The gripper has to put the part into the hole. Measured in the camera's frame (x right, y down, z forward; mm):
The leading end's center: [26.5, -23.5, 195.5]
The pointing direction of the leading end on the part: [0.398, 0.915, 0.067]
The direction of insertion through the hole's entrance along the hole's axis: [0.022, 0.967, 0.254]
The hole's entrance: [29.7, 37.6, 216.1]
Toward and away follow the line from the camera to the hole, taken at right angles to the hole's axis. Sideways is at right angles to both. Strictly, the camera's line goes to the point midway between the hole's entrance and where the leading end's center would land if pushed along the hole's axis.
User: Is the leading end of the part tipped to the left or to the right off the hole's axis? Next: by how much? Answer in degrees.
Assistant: right, 23.4°

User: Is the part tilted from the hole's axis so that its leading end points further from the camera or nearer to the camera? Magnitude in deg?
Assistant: nearer, 7.2°

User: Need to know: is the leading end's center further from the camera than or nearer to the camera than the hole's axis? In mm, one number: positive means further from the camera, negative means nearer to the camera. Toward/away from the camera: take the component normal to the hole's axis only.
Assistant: -5

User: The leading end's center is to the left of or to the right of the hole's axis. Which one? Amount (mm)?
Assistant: left, 1 mm
